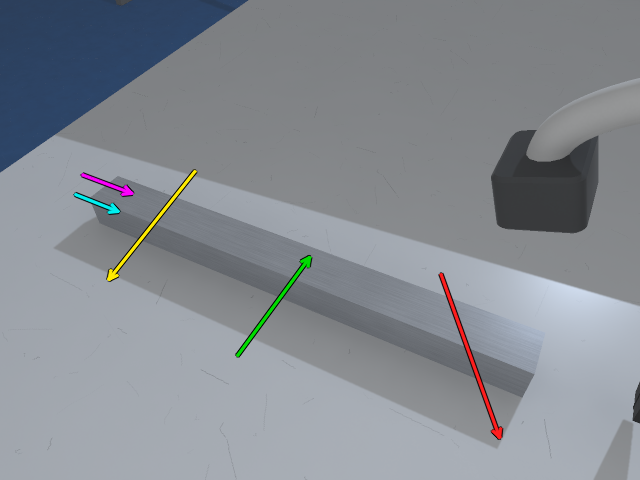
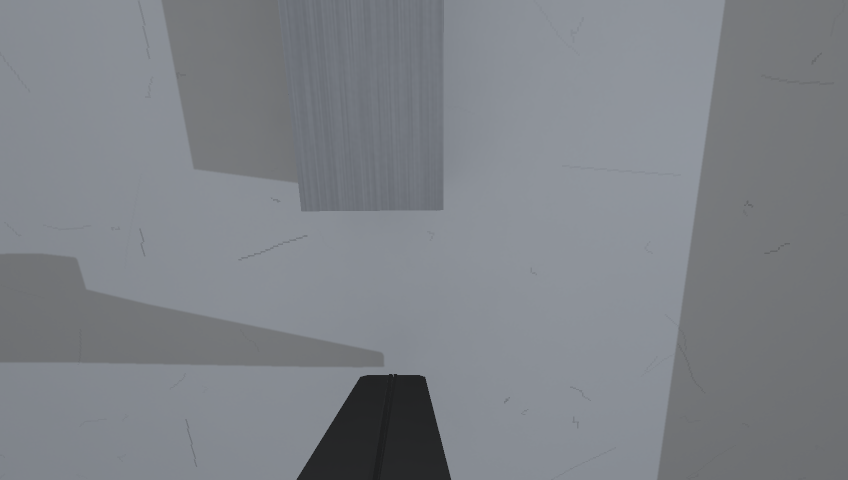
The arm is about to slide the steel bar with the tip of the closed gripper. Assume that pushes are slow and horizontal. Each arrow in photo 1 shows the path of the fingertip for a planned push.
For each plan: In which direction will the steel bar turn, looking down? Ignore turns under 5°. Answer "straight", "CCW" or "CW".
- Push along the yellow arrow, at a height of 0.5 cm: CCW
